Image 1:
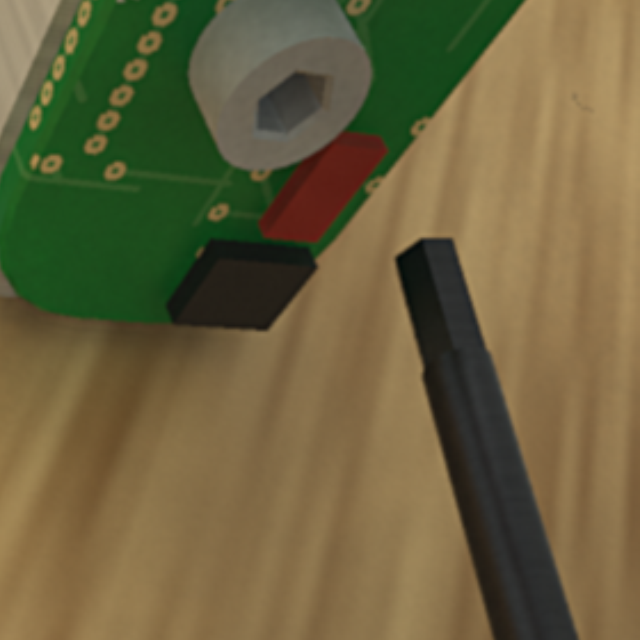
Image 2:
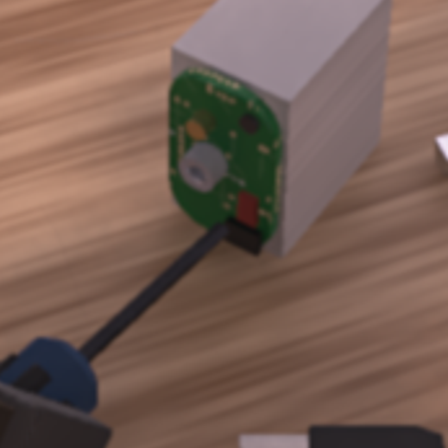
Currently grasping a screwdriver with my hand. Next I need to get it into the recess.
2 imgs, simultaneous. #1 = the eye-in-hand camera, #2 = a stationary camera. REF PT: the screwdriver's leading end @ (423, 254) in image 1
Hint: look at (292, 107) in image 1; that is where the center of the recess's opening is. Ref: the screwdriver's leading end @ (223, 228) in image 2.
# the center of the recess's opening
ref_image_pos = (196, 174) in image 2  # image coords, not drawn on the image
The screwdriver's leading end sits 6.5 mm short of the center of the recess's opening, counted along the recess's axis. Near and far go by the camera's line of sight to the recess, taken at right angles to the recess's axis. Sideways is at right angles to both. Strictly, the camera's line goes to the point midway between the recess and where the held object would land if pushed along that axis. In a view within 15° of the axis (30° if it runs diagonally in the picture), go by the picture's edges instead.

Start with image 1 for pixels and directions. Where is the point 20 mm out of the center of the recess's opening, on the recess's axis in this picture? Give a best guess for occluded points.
(407, 335)

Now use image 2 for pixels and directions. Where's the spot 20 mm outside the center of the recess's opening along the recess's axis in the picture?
(147, 226)

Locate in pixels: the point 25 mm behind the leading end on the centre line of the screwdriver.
(150, 294)

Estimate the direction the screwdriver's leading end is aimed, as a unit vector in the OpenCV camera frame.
[0.66, -0.52, 0.54]

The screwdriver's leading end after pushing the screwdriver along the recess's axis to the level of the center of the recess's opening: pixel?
(238, 210)

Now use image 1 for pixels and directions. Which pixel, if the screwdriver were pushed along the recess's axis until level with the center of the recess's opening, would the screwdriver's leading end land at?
(389, 190)

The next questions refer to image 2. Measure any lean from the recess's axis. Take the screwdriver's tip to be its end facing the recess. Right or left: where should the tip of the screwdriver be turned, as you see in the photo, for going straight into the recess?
left

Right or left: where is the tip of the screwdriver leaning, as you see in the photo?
right

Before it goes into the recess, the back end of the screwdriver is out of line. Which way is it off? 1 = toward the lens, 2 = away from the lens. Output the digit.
2

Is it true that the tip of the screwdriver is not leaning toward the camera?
No

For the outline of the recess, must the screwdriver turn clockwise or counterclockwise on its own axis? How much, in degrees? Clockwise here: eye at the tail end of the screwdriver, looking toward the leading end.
Clockwise, 14°

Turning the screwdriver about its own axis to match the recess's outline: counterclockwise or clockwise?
Clockwise
